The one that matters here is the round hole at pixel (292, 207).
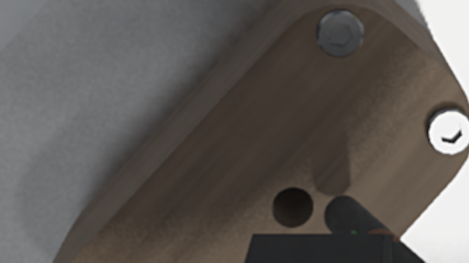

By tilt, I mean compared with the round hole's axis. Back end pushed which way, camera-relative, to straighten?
Away from the camera.
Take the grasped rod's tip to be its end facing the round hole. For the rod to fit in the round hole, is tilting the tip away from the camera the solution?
No
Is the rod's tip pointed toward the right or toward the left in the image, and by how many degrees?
Toward the left, 9°
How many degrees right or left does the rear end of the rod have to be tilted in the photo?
9° left.
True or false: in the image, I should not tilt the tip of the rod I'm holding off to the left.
True
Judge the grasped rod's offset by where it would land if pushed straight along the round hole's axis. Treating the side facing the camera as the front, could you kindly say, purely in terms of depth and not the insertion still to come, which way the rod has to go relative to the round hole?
Toward the back
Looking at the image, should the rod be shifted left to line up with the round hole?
Yes
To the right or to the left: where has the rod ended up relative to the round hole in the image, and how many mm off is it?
To the right, 6 mm
